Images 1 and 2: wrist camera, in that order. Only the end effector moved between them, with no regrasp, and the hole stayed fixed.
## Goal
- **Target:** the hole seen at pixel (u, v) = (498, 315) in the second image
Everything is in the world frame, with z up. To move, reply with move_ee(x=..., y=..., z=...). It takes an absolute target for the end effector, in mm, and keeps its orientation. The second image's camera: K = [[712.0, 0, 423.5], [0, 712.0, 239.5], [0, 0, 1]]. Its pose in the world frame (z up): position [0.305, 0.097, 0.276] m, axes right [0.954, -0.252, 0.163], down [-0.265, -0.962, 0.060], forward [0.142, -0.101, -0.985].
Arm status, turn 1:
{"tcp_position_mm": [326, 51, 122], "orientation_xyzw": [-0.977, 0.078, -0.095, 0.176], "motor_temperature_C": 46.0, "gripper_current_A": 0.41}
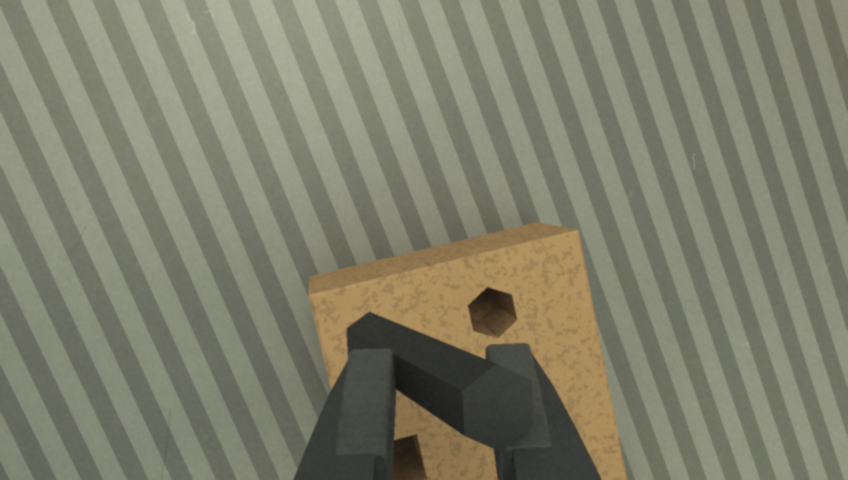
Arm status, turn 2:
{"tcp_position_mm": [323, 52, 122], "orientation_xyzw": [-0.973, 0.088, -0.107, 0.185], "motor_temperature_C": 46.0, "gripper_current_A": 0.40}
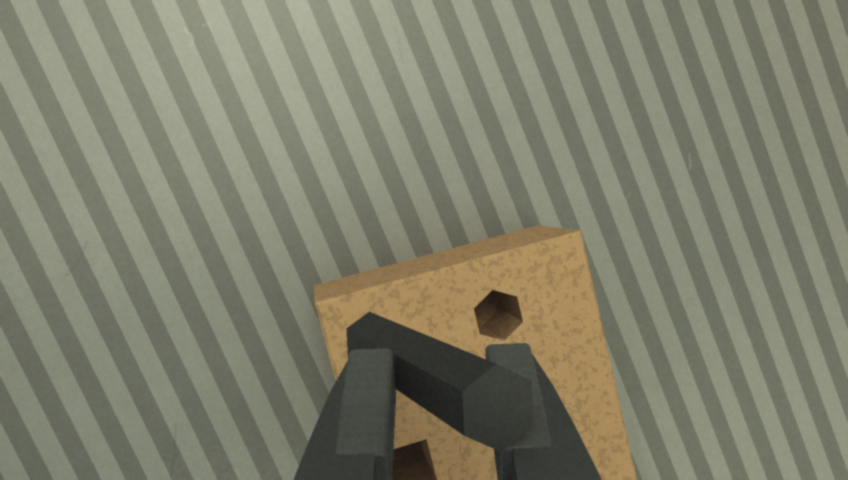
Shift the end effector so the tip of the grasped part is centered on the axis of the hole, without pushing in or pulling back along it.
move_ee(x=365, y=43, z=122)
